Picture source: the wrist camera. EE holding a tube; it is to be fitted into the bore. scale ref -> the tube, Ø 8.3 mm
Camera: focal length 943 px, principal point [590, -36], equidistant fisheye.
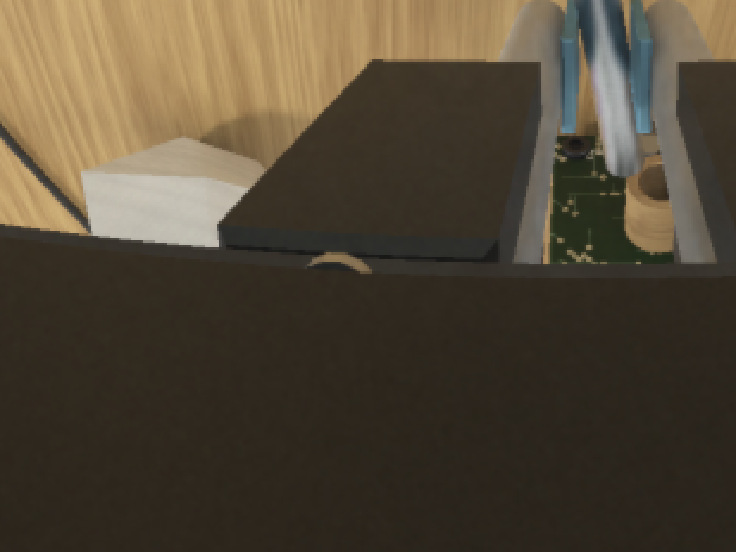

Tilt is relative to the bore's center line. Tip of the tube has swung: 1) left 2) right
2

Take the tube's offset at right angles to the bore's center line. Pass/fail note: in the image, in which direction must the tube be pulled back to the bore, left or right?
Right
